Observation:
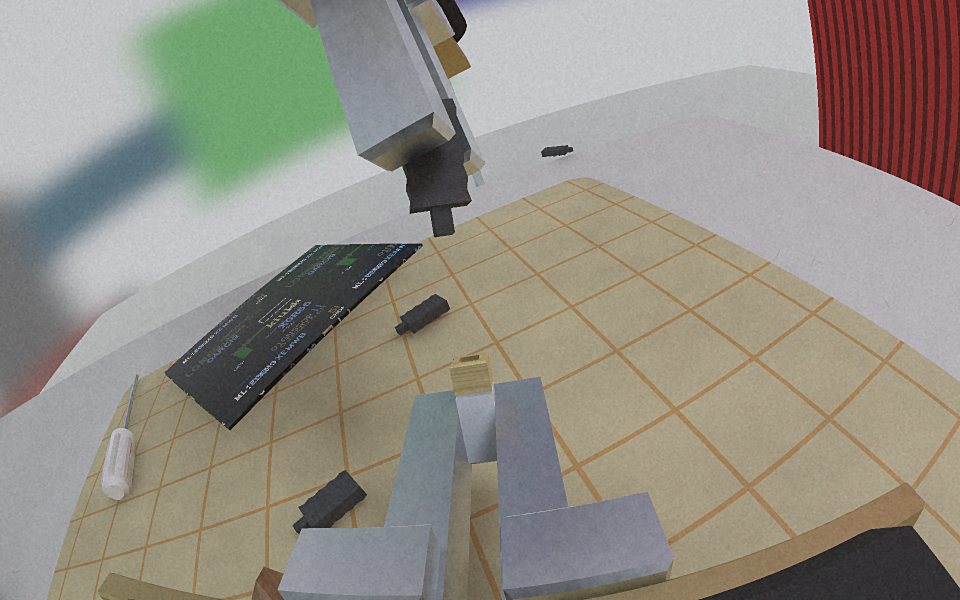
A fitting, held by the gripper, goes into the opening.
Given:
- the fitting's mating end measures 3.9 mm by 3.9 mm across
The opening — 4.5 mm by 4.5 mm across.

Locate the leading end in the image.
(444, 235)
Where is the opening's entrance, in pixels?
(469, 358)
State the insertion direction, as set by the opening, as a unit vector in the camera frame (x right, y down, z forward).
[0.17, 0.98, 0.12]
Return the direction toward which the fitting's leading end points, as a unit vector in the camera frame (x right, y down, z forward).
[0.16, 0.99, 0.06]
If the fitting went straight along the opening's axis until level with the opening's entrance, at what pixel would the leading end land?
(468, 365)
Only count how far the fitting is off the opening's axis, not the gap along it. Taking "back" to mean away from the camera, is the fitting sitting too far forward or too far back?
too far forward
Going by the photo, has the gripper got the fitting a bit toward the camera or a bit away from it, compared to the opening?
A bit toward the camera, 5.4 mm.
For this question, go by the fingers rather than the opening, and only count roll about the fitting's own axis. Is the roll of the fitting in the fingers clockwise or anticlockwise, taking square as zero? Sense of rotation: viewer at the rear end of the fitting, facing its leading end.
Anticlockwise
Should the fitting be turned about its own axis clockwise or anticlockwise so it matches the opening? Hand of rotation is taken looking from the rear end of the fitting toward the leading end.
Clockwise
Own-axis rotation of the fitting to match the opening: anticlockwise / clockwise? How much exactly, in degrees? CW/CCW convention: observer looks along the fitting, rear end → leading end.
Clockwise, 15°
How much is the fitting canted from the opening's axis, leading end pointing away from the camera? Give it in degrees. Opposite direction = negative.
-3
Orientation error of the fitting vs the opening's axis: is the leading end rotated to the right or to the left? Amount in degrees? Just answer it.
Left, 1°
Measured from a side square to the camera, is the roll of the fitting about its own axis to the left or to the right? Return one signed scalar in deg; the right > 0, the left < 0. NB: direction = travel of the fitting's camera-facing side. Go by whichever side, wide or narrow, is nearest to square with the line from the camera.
8
